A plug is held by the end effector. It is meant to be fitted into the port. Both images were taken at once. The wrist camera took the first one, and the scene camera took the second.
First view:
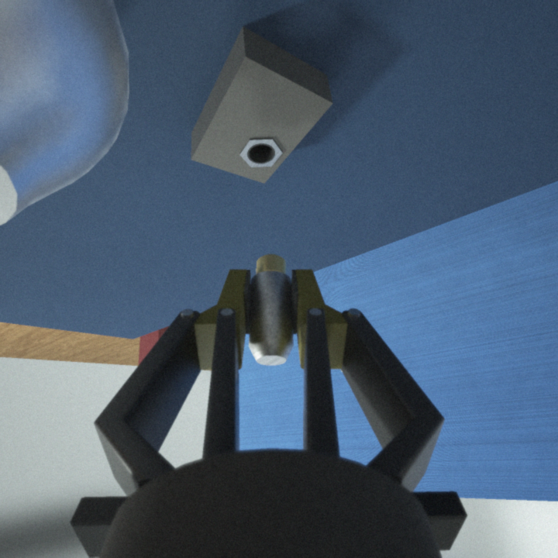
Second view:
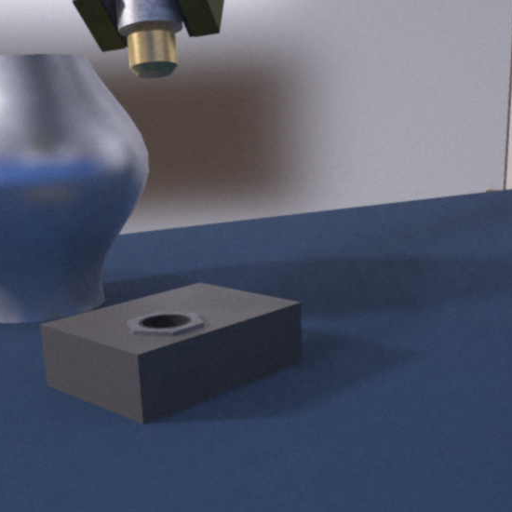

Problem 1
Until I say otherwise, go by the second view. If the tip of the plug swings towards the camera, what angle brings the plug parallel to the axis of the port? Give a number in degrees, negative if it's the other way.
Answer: -10.6
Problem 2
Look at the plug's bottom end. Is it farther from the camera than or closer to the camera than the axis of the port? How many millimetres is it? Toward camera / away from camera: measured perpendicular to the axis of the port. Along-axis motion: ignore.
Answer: Farther, 8.0 mm
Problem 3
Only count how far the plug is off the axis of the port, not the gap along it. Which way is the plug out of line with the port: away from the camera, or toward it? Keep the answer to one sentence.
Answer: It is out of line away from the camera.
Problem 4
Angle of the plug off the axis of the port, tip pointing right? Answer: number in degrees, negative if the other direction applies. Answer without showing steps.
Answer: 1.3
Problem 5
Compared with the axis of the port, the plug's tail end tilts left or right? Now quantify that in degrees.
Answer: Left, 1.3°
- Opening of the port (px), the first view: [261, 154]
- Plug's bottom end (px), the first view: [271, 259]
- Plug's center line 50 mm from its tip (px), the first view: [271, 348]
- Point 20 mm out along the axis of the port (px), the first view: [263, 178]
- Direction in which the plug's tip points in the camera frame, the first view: [-0.01, -0.84, 0.53]
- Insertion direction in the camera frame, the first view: [-0.09, -0.92, 0.38]
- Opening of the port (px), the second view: [164, 321]
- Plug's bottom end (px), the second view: [154, 74]
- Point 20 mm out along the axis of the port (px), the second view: [160, 264]
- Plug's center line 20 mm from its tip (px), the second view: [148, 10]
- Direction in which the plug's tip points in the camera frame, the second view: [0.08, 0.99, 0.12]
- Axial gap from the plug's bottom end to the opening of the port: 80.4 mm
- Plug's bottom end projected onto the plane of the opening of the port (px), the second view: [171, 314]
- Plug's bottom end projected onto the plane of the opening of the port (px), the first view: [260, 144]
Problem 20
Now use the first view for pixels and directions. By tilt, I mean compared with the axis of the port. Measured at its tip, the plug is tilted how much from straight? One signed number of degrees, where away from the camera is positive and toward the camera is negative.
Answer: +9.8°
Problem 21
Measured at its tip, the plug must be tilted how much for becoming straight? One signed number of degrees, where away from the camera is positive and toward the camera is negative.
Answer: -9.8°
